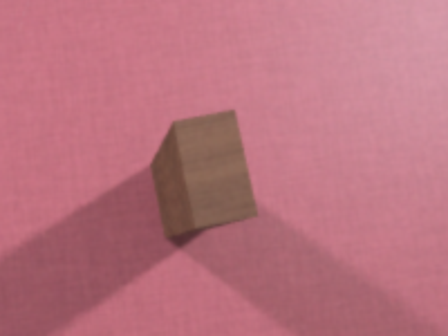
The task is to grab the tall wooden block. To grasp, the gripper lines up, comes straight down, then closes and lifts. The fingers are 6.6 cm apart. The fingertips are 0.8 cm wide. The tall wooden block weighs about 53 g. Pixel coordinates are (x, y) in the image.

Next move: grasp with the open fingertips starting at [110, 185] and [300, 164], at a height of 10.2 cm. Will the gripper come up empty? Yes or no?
No
